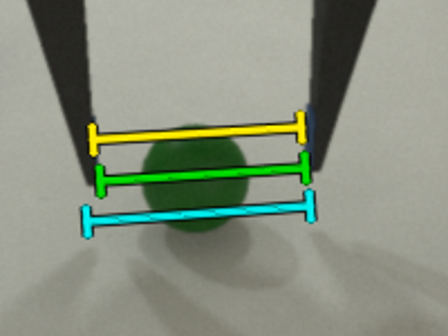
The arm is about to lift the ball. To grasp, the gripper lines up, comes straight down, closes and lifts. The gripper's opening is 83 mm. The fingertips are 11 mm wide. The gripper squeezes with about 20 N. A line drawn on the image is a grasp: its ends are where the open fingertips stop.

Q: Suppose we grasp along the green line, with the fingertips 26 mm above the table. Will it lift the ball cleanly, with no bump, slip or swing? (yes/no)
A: yes
